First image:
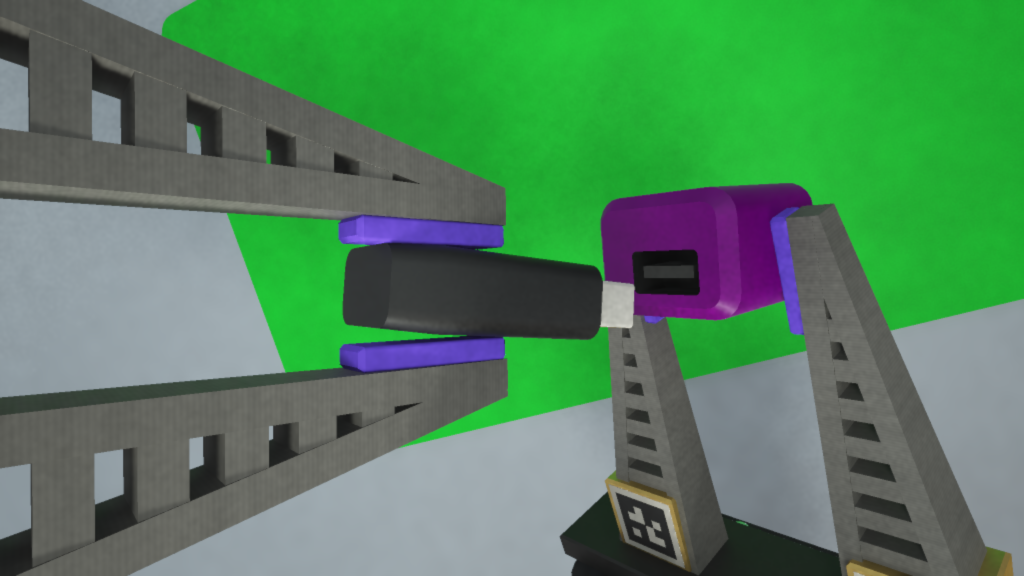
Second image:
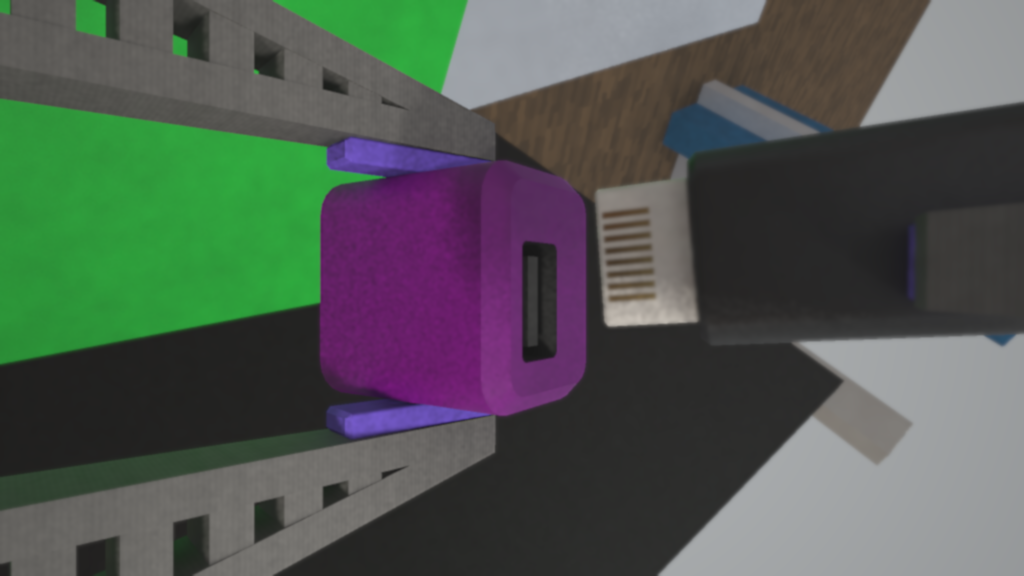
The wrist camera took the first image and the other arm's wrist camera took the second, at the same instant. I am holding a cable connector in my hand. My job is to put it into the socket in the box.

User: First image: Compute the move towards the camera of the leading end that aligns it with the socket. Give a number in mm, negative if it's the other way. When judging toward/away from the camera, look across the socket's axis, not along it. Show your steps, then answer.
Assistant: The first image: leading end at (606, 305), socket at (664, 272)
The second image: leading end at (607, 258), socket at (540, 301)
Let g be the gap along the axis, d the offset away from the first image's camera, and s the offset downward in the first image
s ≈ 2.8 mm
In the first image it looks 8.3 mm out along the axis: 0.6 g + 0.8 d - 0.02 s = 8.3
In the second image it looks 5.3 mm out along the axis: 0.85 g - 0.11 d - 0.51 s = 5.3
Solving: g = 8.4 mm, d = 4.1 mm
Answer: 4.1
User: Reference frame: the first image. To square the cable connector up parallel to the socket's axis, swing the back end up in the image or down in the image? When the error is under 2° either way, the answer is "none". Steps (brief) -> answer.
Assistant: Leading end at (606, 305)
30 mm back along its center line: (401, 288)
If it were straight, that would be at (412, 349)
The difference has a component of 62.2 px up in the image
At about 9.52 px/mm, that's 62.2 / 9.52 = 6.5 mm
Its back end leans asin(6.5 / 30) = 13° that way, so its leading end points down in the image
Answer: Down
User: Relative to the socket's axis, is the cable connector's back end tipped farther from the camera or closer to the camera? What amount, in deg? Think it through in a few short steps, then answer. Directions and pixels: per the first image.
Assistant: If it were straight, the cable connector would be seen about 43° from end-on
It's seen about 46° from end-on
Its back end leans 46 - 43 = 3° farther from the camera, so its leading end points closer to the camera
Answer: Farther, 3°
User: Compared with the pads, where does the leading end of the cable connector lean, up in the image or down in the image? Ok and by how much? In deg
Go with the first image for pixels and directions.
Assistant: Down, 5°
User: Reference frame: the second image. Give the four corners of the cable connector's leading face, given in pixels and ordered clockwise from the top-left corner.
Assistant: (593, 189), (610, 197), (620, 321), (604, 326)
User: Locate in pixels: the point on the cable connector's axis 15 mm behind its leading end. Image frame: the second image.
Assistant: (817, 239)
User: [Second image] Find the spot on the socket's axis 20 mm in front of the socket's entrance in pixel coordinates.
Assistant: (771, 304)
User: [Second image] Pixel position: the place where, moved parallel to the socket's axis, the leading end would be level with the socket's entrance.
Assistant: (519, 261)
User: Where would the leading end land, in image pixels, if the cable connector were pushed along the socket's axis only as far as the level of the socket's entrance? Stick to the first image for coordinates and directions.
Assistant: (645, 296)
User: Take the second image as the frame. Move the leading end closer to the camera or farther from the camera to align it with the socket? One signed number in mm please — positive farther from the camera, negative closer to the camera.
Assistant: 3.4
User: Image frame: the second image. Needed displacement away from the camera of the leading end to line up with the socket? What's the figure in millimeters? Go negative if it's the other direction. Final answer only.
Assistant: 3.4
